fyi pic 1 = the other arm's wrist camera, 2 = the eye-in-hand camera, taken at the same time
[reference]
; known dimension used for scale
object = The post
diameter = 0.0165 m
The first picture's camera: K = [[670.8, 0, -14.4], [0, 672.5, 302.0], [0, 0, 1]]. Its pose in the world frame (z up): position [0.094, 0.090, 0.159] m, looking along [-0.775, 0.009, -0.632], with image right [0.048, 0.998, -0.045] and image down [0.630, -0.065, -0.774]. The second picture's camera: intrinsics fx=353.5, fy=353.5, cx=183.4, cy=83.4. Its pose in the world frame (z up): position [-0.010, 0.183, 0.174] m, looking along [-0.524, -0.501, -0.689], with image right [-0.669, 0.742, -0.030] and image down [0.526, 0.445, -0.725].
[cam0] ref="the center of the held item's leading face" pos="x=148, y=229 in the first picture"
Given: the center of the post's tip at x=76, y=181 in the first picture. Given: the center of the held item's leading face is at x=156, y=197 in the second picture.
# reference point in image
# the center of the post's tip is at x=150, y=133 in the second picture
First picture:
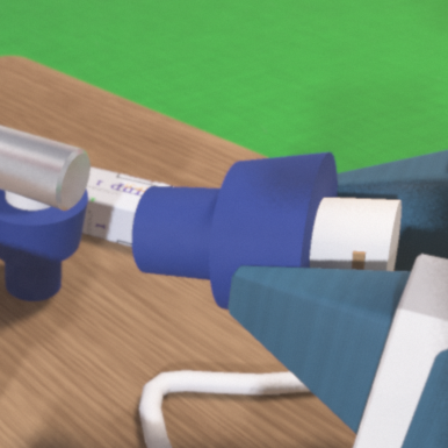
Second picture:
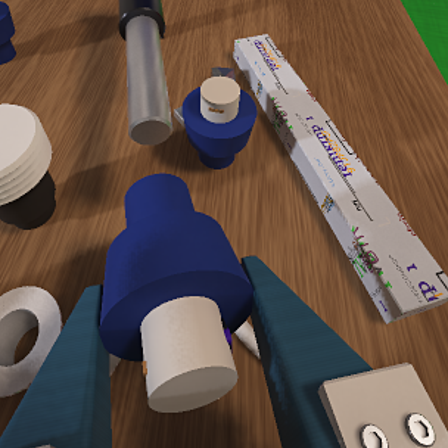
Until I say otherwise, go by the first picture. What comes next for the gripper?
Swing the held item's rear end 13 degrees toward the bottom of the picture and 3 degrees further from the camera, pivoting on its leading end. Shift the held item 6 mm toward the top of the picture and 4 mm nearer to the camera. Then slide it straight on.
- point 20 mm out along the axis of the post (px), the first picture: x=145, y=203
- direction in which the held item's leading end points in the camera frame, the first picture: [-0.81, -0.13, 0.57]
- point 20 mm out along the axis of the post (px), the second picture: x=154, y=181
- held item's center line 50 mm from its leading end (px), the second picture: x=190, y=373
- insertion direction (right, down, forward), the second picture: [-0.13, -0.68, 0.72]
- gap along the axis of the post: 22 mm
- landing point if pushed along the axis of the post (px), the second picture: x=152, y=145
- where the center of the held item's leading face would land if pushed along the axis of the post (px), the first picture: x=74, y=205
